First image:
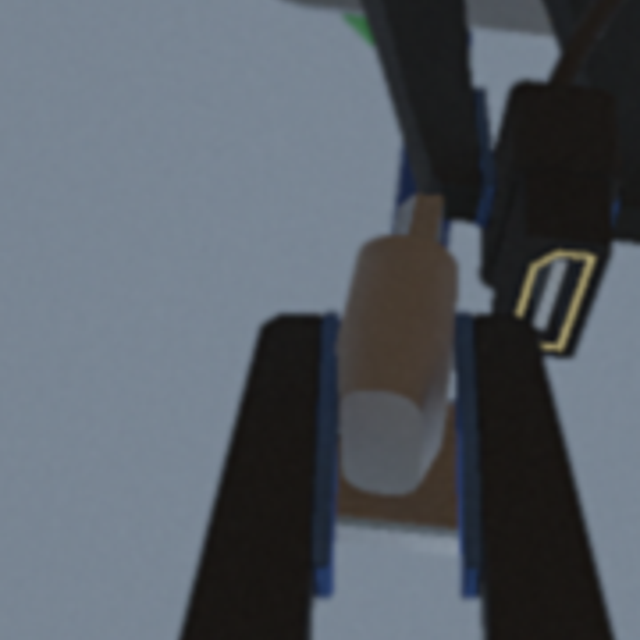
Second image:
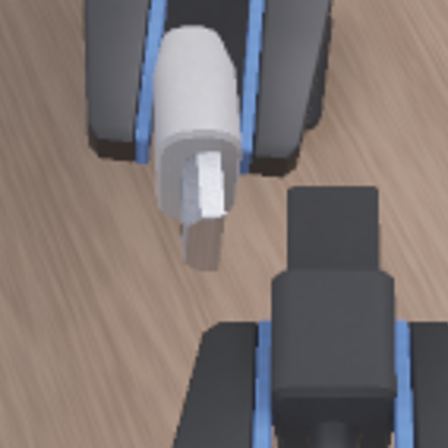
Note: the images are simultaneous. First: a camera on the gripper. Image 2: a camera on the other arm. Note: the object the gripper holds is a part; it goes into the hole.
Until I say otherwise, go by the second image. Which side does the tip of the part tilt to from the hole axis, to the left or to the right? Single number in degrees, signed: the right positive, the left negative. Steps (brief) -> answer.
Tip at (203, 246)
20 mm back along its center line: (193, 105)
If it were straight, that would be at (209, 104)
The difference has a component of 16.6 px to the left
At about 7.97 px/mm, that's 16.6 / 7.97 = 2.1 mm
Its rear end leans asin(2.1 / 20) = 6° that way, so its tip points to the right
=> 6
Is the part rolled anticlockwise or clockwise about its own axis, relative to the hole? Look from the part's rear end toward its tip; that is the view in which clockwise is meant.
anticlockwise
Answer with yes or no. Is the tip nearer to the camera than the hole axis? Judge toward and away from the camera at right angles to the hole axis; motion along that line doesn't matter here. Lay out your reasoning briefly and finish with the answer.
Tip at (203, 246), hole at (333, 229)
Gap along the axis ≈ 2.5 mm
Pushed straight in, it lands at (202, 264)
Its miss has a component of 39.1 px further from the camera
Scale that way ≈ 3.93 px/mm
Offset = 39.1 / 3.93 = 9.9 mm
=> no
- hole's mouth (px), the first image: (549, 300)
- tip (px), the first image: (420, 242)
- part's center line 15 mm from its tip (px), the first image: (398, 352)
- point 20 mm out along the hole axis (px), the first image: (554, 449)
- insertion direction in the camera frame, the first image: [0.05, -0.78, 0.63]
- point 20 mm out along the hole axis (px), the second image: (333, 79)
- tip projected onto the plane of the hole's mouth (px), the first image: (421, 225)
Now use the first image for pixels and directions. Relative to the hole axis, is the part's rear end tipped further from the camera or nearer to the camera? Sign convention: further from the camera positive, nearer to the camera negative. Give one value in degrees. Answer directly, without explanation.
-1
